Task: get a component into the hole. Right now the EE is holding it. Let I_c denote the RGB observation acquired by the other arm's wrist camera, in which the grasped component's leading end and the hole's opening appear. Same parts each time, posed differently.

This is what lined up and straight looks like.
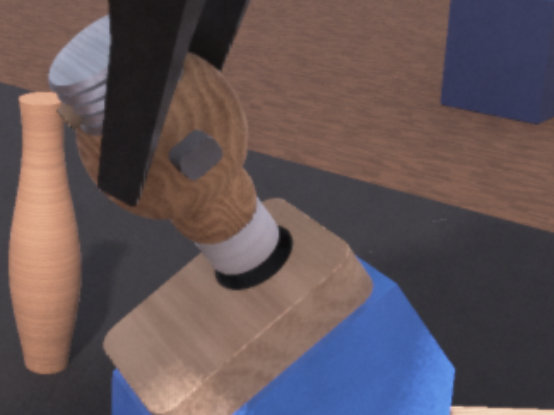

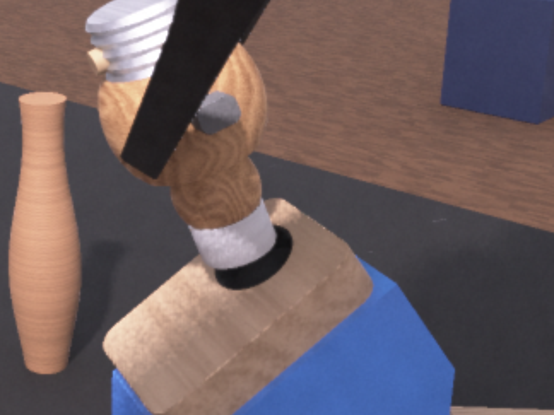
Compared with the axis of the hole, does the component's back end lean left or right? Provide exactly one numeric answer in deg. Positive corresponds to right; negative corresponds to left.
13

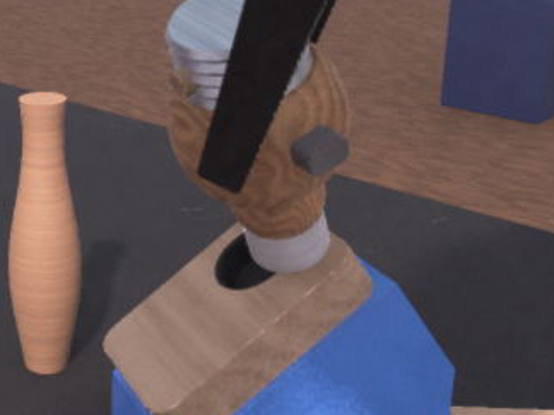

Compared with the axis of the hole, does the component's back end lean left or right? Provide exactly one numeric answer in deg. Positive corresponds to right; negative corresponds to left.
15

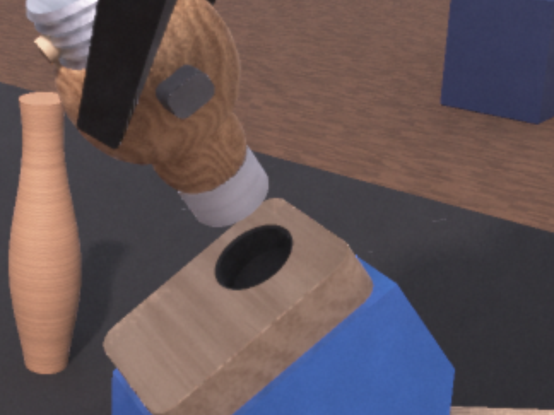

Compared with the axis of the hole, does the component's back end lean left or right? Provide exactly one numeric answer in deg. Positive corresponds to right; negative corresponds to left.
2
